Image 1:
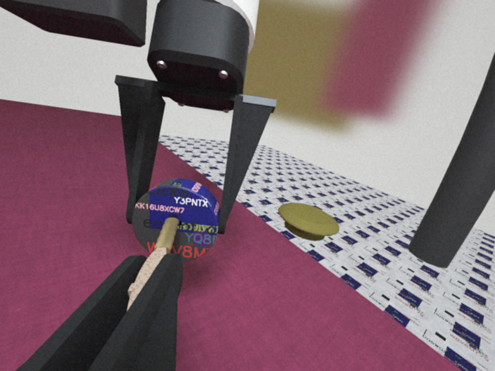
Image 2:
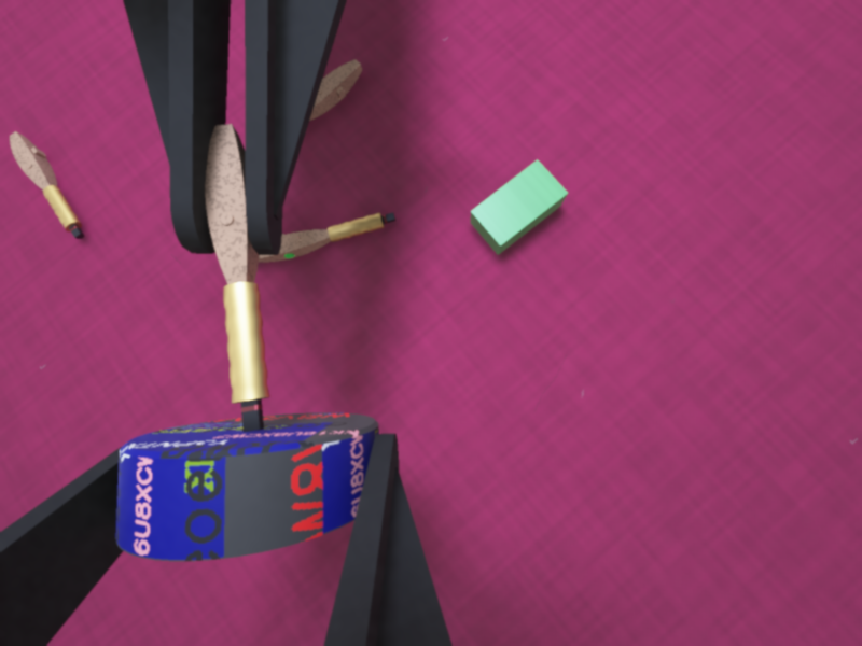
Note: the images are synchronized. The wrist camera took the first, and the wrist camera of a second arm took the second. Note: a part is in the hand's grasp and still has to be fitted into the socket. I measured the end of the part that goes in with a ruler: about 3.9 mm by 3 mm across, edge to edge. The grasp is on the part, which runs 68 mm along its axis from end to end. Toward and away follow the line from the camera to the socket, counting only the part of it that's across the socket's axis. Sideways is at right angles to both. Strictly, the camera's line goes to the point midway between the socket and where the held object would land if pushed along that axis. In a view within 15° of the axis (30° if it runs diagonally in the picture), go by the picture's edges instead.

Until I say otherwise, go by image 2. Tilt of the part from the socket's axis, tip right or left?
Right
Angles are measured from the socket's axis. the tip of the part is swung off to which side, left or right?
right
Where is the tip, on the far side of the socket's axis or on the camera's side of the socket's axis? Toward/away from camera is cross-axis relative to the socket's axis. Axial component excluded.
Camera's side
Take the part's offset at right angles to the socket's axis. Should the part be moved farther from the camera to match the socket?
Yes
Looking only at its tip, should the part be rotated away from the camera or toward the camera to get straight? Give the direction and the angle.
Away from the camera, 7°
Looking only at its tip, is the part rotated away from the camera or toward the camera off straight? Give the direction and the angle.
Toward the camera, 7°
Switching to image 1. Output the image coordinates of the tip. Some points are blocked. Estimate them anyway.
[174, 216]
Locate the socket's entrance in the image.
[177, 222]
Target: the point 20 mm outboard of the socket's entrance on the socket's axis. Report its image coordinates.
[165, 241]
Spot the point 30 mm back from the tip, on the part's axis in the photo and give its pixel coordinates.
[162, 250]
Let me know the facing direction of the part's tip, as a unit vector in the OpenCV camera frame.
[-0.14, -0.38, 0.91]
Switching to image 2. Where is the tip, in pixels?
[253, 430]
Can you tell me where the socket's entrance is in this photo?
[253, 429]
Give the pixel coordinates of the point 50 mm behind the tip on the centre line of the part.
[233, 203]
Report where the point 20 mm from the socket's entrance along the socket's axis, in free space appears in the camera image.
[254, 335]
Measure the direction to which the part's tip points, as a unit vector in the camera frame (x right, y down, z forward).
[0.17, 0.97, -0.16]
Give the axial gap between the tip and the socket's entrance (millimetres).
0 mm
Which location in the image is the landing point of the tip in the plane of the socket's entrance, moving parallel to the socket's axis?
[253, 432]
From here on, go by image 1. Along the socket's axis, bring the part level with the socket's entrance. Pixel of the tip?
[174, 215]
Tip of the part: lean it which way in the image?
Right
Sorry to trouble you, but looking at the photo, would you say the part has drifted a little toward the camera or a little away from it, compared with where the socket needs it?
toward
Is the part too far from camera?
No
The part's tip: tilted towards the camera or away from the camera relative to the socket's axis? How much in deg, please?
0°
